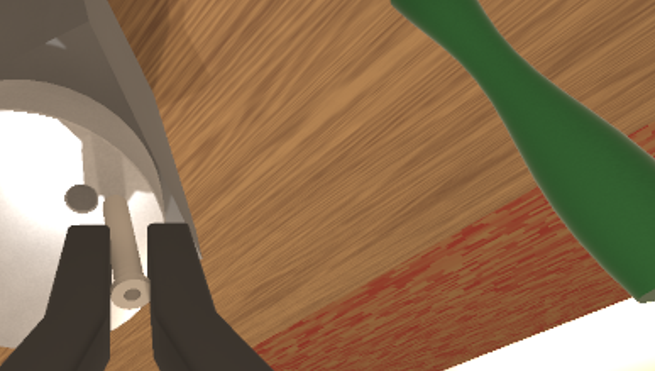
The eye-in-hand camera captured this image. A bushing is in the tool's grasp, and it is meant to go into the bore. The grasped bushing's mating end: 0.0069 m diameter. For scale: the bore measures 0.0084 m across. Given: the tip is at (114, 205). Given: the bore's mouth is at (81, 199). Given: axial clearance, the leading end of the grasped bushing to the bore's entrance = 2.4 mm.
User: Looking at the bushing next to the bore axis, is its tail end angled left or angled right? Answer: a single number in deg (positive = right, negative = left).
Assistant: 7
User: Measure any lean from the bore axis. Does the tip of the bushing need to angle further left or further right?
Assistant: Further right
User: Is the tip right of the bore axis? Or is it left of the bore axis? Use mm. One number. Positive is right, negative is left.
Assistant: 9.0
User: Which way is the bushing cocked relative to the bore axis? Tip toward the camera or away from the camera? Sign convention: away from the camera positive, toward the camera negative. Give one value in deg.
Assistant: -3
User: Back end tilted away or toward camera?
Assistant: away
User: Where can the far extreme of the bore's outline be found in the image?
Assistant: (81, 212)
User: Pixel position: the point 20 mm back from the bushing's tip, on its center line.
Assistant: (124, 254)
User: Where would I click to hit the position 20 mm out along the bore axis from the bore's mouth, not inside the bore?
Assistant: (76, 242)
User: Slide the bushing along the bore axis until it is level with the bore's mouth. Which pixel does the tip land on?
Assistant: (114, 201)
